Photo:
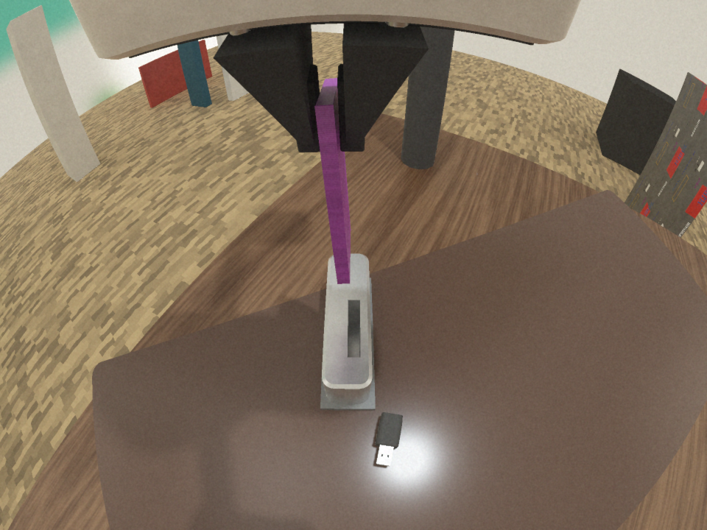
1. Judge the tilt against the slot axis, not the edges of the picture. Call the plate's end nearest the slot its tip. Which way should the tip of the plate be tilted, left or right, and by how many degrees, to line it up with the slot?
Left, 3 degrees
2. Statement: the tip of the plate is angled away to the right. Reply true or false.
true
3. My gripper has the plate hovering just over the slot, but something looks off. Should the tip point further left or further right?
Further left.
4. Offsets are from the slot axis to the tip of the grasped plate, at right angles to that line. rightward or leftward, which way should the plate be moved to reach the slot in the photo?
rightward
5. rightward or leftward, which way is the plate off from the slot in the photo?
leftward
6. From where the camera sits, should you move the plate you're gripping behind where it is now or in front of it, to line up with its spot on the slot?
In front
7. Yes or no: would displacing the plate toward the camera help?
Yes
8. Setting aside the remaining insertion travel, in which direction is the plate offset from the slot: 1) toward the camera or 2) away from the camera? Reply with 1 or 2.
2
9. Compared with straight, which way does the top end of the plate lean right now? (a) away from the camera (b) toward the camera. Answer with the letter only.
a
